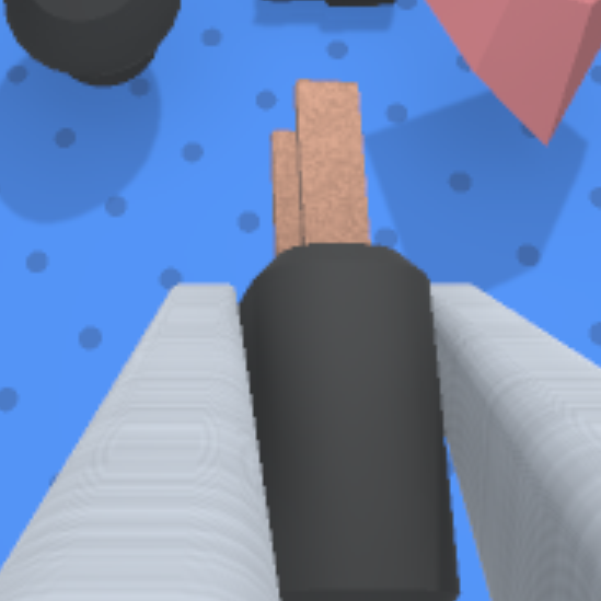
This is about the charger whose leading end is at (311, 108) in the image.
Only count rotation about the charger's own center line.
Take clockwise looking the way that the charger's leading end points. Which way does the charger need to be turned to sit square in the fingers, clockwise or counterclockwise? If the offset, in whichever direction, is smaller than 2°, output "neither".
Counterclockwise

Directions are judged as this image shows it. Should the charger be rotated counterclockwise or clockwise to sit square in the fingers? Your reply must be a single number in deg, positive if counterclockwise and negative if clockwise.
7
